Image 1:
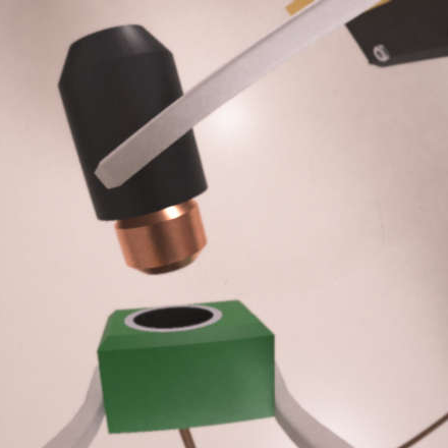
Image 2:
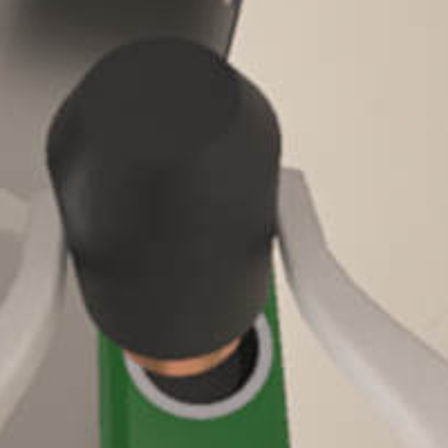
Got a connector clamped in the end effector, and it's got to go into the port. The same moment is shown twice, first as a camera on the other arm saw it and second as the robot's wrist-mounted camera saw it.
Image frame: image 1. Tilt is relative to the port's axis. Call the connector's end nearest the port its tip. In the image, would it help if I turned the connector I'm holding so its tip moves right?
No
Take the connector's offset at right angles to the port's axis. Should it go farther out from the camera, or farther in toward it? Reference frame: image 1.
Farther out from the camera, 5 mm.
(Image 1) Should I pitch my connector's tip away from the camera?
No.
